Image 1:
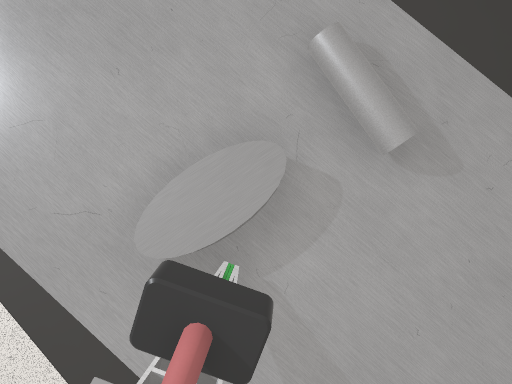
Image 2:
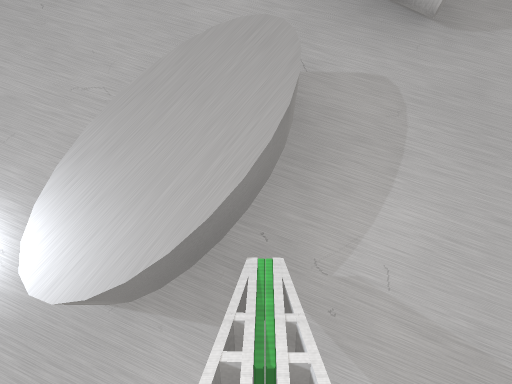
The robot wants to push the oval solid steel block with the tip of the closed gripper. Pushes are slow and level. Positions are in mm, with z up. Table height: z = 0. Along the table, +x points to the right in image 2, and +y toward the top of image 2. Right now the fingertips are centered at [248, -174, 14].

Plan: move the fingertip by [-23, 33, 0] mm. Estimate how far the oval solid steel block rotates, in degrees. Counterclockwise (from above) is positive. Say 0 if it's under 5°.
0
